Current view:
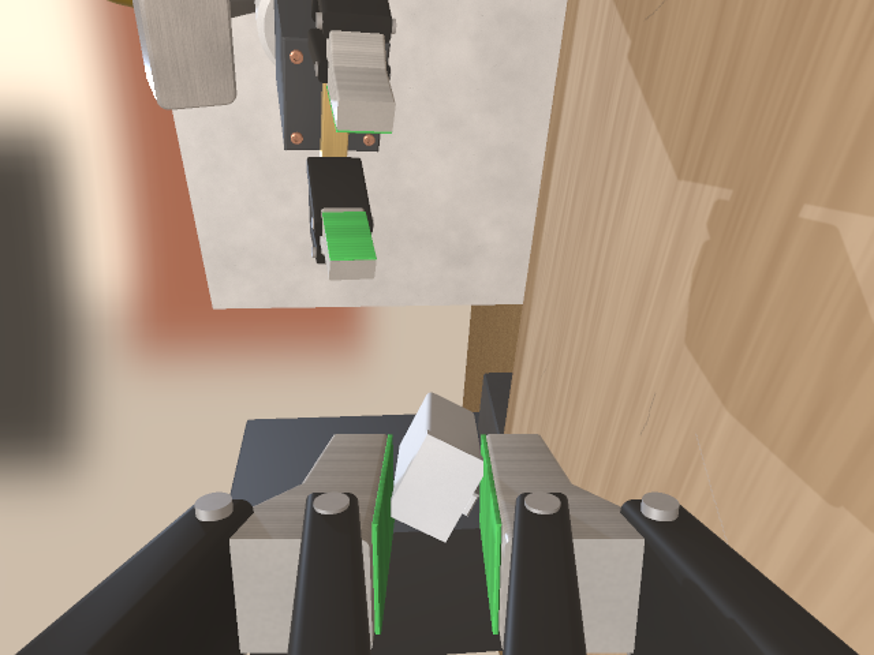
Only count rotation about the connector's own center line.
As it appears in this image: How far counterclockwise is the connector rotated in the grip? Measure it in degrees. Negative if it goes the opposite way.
-27.3
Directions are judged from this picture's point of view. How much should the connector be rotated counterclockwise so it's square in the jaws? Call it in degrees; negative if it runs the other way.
27.3
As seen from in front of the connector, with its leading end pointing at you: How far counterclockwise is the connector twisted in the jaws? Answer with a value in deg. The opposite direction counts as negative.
27.3
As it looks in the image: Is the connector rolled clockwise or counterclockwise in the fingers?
clockwise
